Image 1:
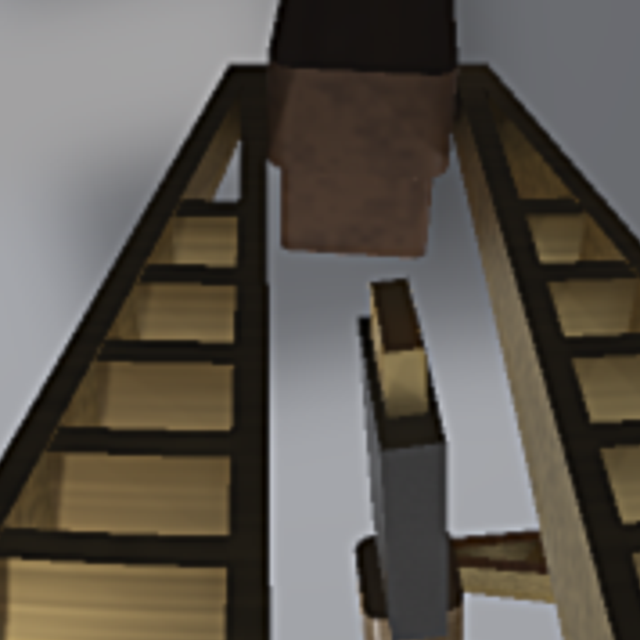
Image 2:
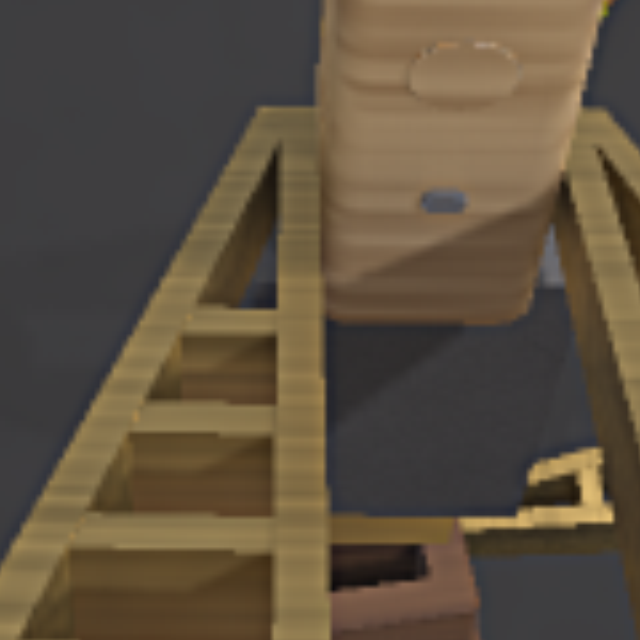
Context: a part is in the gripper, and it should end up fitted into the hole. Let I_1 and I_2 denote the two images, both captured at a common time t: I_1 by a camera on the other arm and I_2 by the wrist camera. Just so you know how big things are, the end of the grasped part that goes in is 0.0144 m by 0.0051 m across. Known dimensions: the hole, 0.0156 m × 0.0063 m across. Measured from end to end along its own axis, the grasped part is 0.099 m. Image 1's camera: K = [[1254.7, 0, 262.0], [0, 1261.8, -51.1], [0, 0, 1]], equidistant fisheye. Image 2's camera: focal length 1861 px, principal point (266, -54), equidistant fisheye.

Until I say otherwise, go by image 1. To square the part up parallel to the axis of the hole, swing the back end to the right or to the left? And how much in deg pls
left, 6.1°

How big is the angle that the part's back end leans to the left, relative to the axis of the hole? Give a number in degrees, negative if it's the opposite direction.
-6.1

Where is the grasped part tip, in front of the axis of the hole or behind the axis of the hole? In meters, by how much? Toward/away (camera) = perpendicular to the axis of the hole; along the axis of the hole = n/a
in front, 0.0001 m

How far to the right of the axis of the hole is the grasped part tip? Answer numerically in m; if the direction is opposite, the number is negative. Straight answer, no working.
0.0057

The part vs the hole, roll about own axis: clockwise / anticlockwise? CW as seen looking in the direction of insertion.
clockwise
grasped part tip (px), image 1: (396, 314)
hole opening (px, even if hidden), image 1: (357, 189)
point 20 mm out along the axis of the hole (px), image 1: (349, 319)
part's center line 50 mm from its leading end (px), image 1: (408, 558)
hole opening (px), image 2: (356, 563)
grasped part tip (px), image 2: (376, 523)
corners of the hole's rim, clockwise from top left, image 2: (282, 547), (420, 530), (430, 578), (291, 596)
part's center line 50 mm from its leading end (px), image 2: (416, 263)
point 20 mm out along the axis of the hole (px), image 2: (365, 469)
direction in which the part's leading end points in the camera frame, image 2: [-0.01, 0.67, 0.74]
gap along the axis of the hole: 0.0186 m
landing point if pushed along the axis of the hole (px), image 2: (367, 607)
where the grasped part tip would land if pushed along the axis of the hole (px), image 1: (406, 193)
